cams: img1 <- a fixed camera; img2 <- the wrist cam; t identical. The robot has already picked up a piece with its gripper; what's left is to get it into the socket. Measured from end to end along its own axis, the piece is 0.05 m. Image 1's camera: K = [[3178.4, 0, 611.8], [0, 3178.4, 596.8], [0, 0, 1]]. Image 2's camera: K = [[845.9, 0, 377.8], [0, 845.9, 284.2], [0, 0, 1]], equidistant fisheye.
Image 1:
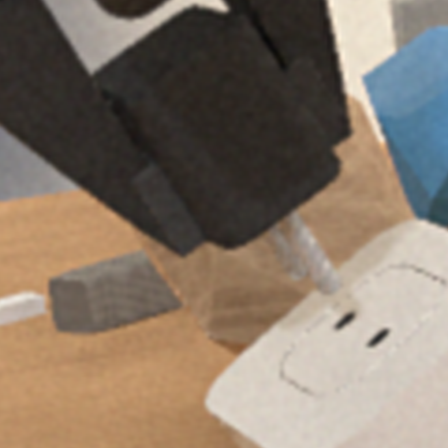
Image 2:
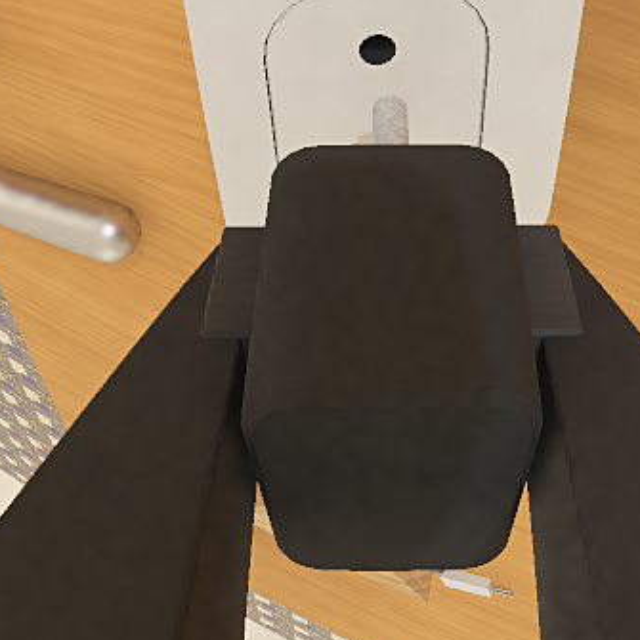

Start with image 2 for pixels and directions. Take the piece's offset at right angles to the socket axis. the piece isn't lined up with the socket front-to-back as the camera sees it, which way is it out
back, away from the camera
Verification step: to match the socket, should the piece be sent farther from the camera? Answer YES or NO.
NO
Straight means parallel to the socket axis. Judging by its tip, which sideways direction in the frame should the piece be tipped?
Left
